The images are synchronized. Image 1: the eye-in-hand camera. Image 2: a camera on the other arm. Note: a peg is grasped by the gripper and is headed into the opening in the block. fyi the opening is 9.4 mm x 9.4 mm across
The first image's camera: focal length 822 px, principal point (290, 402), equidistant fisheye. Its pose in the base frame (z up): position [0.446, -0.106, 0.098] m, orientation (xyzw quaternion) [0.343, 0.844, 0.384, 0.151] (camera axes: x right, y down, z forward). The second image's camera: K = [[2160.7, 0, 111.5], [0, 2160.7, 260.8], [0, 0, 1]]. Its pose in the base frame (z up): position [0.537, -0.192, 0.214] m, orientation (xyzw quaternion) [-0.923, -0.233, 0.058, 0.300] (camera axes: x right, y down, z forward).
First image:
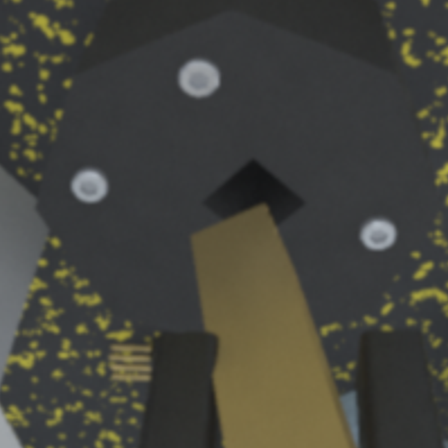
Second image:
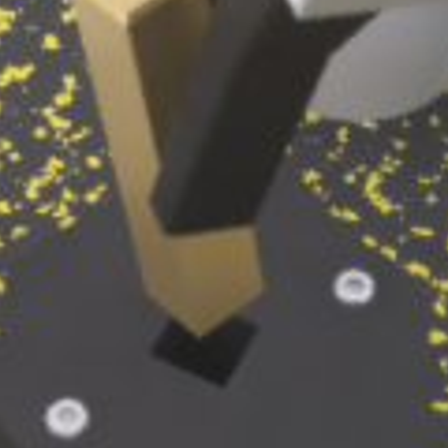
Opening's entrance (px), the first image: (253, 202)
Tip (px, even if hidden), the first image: (242, 248)
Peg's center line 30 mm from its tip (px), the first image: (286, 415)
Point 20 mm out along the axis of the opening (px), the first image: (249, 309)
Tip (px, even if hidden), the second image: (205, 295)
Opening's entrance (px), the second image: (204, 340)
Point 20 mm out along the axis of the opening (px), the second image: (217, 234)
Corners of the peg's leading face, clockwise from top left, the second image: (155, 296), (210, 257), (256, 294), (200, 335)
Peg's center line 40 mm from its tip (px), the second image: (144, 22)
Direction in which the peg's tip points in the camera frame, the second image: [0.18, 0.65, 0.74]
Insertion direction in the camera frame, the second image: [-0.03, 0.58, 0.81]
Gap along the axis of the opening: 1.1 cm
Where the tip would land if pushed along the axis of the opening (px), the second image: (199, 350)
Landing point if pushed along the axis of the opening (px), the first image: (245, 196)

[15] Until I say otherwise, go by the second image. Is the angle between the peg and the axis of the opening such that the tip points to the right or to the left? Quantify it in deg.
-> Right, 13°

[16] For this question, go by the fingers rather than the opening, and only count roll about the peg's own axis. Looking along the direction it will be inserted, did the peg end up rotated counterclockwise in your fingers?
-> Yes

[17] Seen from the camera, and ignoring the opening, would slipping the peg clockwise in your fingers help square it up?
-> Yes

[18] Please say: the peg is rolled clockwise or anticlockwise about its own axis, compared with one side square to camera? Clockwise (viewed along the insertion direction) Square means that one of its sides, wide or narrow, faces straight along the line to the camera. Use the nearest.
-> Anticlockwise

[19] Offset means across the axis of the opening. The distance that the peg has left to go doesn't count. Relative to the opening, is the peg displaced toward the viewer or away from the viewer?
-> Toward the viewer

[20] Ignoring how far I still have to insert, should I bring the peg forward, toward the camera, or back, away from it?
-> I should bring it back.

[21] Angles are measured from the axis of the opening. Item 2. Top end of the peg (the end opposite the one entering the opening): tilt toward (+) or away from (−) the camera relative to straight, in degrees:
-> -5°

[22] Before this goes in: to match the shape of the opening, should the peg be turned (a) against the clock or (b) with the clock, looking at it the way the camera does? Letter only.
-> a

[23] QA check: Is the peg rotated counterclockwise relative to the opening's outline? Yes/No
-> No

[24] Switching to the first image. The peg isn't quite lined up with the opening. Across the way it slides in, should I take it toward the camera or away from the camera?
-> away

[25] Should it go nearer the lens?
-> No
